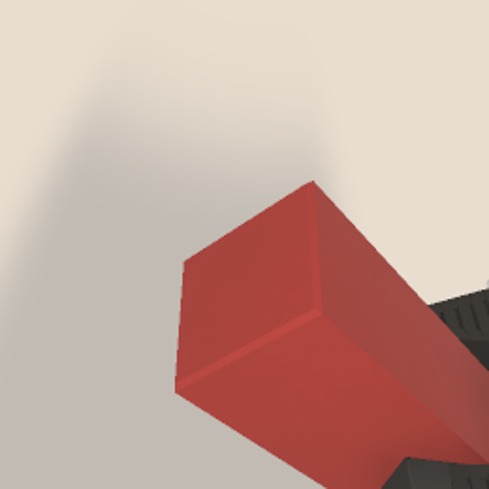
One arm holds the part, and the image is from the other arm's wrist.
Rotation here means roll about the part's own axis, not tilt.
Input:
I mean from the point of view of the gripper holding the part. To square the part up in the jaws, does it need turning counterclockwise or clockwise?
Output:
clockwise
